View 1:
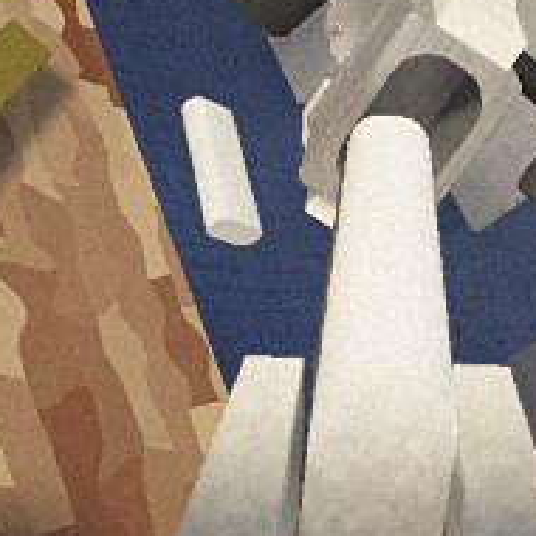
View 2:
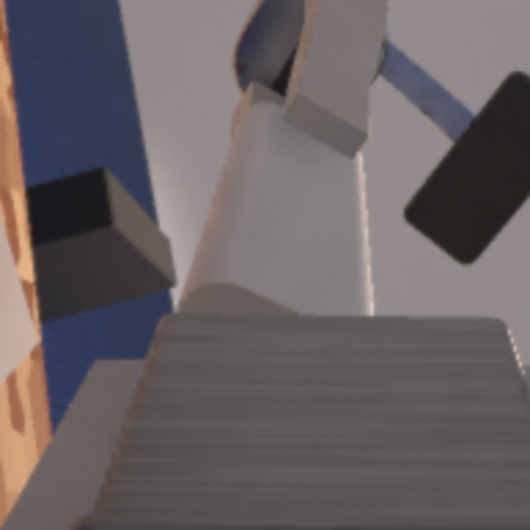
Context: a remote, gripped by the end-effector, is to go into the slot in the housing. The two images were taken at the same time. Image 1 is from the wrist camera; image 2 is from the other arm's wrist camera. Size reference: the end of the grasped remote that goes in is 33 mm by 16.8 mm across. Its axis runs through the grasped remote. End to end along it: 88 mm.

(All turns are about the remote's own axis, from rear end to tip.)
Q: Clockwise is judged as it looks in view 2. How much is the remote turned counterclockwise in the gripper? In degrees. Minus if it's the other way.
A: 4

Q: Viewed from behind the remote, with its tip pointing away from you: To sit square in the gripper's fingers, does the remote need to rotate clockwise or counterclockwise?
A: Counterclockwise

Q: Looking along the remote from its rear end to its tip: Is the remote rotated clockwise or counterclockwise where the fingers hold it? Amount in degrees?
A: Clockwise, 4°

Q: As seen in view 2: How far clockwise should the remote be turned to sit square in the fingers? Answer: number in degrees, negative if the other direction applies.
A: 4

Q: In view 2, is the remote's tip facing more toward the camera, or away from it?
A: Toward
